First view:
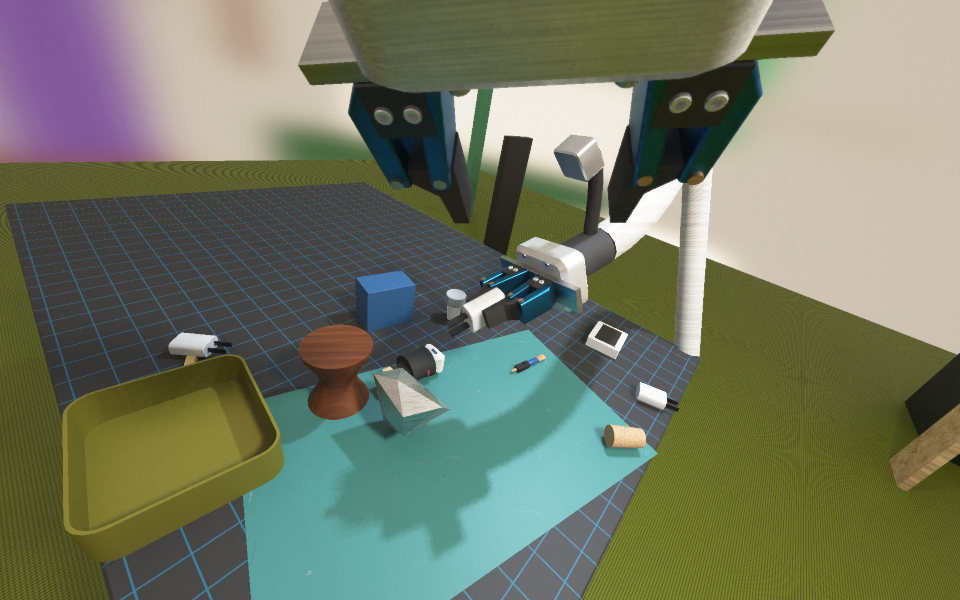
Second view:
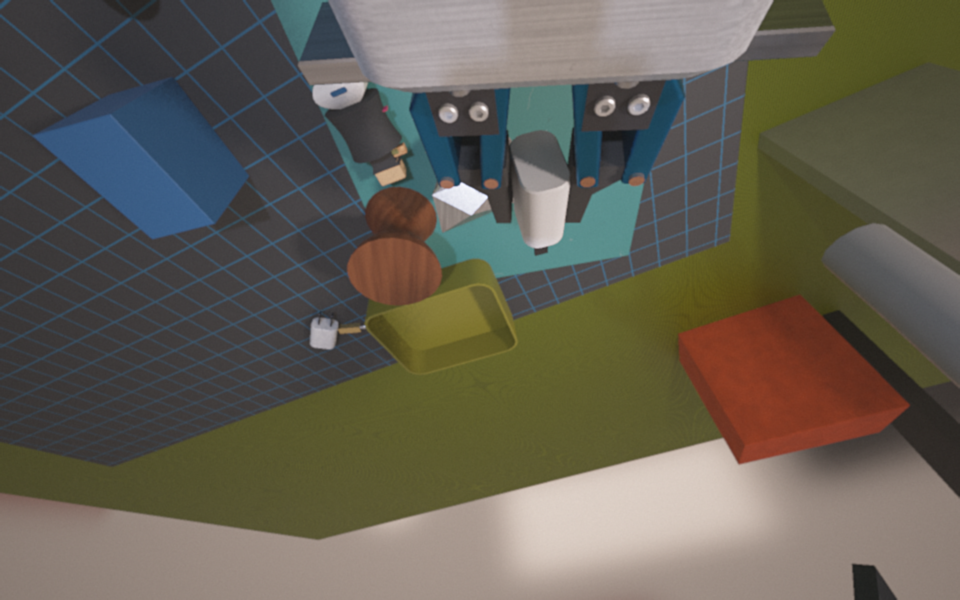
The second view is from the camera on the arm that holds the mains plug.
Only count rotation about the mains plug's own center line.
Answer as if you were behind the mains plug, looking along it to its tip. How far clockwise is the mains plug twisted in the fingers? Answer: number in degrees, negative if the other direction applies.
-17
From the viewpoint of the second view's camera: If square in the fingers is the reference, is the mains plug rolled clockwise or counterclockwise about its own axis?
Counterclockwise
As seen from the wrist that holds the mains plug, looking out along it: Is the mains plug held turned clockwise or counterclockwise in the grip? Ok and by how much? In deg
17 deg counterclockwise
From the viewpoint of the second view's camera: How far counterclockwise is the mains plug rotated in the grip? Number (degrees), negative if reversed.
17
